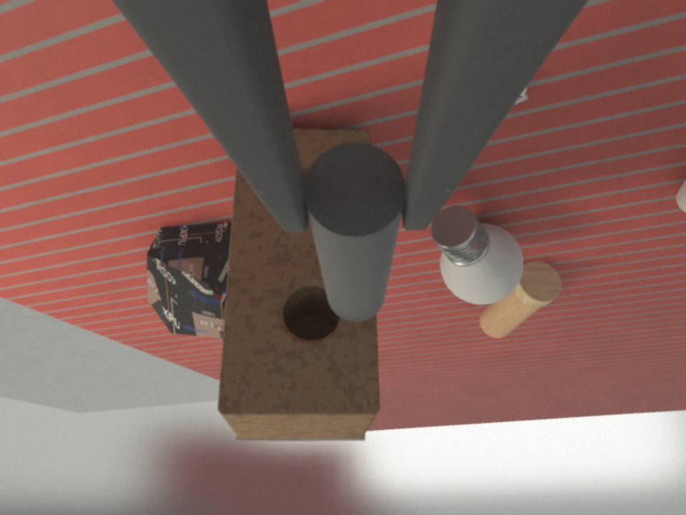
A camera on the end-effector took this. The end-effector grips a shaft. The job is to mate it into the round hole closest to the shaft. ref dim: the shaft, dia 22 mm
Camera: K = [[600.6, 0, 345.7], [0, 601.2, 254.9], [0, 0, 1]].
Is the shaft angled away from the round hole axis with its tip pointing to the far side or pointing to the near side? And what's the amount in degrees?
far side, 8°

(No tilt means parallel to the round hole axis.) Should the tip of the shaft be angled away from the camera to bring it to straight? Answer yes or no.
no

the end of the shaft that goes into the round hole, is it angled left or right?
right

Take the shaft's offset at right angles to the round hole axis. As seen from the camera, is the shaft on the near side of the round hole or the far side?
far
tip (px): [356, 292]
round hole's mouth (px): [311, 311]
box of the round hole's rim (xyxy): [282, 284, 340, 339]
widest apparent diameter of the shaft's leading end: 58 px
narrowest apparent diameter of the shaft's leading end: 57 px
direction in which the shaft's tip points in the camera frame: [0.02, 0.28, 0.96]
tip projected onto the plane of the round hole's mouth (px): [353, 304]
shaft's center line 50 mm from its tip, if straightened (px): [368, 233]
